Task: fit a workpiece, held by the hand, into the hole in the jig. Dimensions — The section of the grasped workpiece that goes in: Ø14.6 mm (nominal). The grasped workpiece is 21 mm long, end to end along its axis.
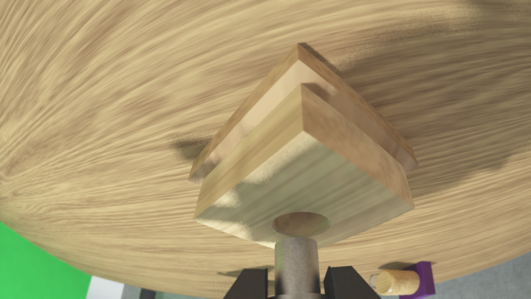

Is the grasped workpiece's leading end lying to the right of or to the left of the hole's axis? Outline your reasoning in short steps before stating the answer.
Leading end at [296, 245], hole at [301, 225]
Gap along the axis ≈ 4.2 mm
Pushed straight in, it lands at [296, 234]
Its miss has a component of 4.9 px left
Scale that way ≈ 2.95 px/mm
Offset = 4.9 / 2.95 = 1.7 mm
Answer: left

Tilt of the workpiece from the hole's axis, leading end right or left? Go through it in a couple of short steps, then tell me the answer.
Leading end at [296, 245]
10 mm back along its center line: [297, 272]
If it were straight, that would be at [295, 272]
The difference has a component of 1.7 px right
At about 3.07 px/mm, that's 1.7 / 3.07 = 0.6 mm
Its tail end leans asin(0.6 / 10) = 3° that way, so its leading end points left
Answer: left

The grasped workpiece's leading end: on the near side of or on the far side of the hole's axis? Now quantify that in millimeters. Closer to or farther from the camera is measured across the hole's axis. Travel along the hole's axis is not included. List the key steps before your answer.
Leading end at [296, 245], hole at [301, 225]
Gap along the axis ≈ 4.2 mm
Pushed straight in, it lands at [296, 234]
Its miss has a component of 8.3 px to the far side
Scale that way ≈ 1.19 px/mm
Offset = 8.3 / 1.19 = 7.0 mm
Answer: 7.0 mm to the far side
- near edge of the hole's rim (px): [301, 212]
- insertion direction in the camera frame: [0.07, -0.75, 0.65]
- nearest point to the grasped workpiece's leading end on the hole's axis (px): [301, 237]
